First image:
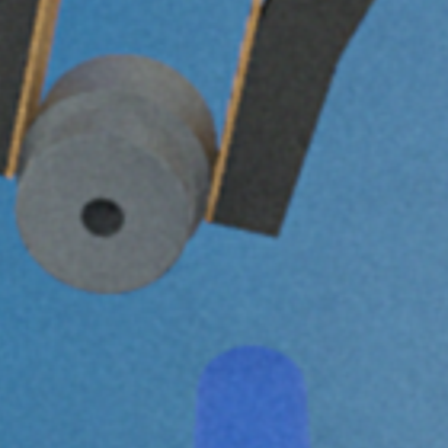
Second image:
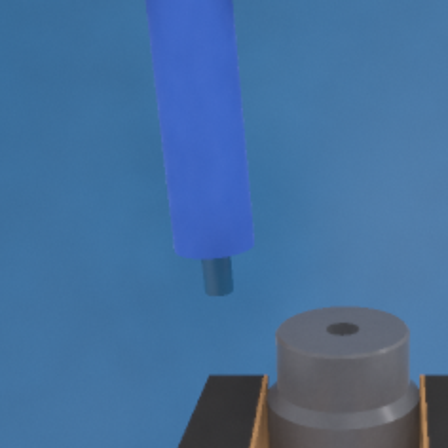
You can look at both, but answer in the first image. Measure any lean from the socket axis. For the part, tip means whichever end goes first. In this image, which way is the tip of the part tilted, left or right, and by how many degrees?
Left, 3 degrees

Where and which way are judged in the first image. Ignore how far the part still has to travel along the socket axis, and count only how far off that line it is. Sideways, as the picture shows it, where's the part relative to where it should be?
Too far right

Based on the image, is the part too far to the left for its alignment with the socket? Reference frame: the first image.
No

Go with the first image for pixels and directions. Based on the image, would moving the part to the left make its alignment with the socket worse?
No

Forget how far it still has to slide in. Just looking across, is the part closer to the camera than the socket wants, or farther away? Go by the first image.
farther away
